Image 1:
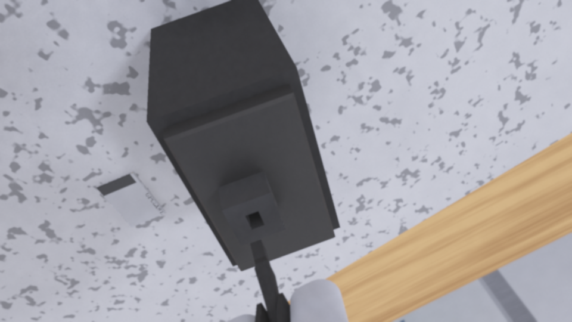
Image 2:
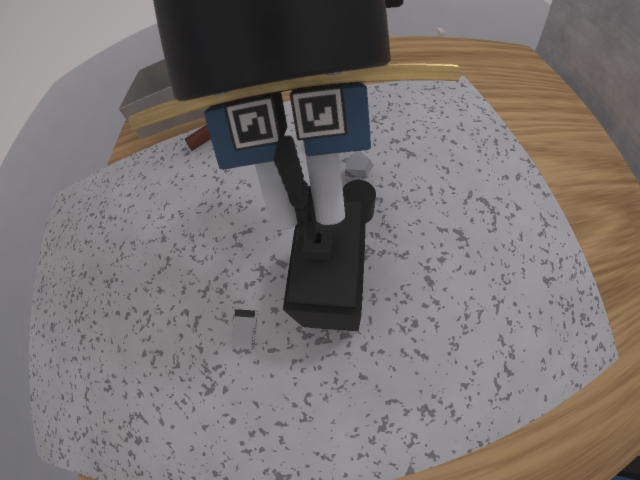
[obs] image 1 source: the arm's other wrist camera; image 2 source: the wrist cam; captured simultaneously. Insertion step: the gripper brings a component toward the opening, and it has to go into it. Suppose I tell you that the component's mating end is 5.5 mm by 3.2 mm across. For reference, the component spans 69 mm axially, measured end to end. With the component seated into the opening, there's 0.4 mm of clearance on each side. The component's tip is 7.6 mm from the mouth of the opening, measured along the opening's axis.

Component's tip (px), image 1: (258, 246)
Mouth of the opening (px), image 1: (255, 220)
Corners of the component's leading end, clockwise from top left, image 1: (249, 243), (261, 238), (266, 249), (255, 253)
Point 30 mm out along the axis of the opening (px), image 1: (277, 312)
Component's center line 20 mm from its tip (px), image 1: (275, 312)
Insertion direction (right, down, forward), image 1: [-0.23, -0.60, 0.76]
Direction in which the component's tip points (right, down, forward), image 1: [-0.26, -0.66, 0.71]
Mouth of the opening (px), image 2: (317, 238)
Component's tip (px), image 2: (312, 235)
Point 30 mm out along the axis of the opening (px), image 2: (309, 208)
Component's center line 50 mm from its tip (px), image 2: (294, 182)
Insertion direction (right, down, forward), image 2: [0.11, 0.43, 0.90]
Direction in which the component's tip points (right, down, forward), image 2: [0.10, 0.35, 0.93]
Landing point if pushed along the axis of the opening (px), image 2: (314, 241)
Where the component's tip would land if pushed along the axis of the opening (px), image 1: (253, 226)
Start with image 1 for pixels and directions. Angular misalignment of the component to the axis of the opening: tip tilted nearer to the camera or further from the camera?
Nearer
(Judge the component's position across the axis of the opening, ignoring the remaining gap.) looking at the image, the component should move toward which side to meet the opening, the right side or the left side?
the right side
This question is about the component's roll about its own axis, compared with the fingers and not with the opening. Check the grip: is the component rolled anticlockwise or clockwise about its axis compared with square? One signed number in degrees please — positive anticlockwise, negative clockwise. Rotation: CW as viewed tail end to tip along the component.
-10
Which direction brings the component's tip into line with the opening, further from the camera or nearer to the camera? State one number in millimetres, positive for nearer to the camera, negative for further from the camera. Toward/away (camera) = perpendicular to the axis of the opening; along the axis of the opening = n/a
2.4
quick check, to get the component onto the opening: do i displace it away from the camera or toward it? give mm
toward the camera, 2.4 mm
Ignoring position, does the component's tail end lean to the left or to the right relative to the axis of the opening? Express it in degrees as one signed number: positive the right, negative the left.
1
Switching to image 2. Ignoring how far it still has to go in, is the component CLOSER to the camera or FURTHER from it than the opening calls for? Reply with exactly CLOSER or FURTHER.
CLOSER
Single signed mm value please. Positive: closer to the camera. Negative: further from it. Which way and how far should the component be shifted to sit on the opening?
-1.7
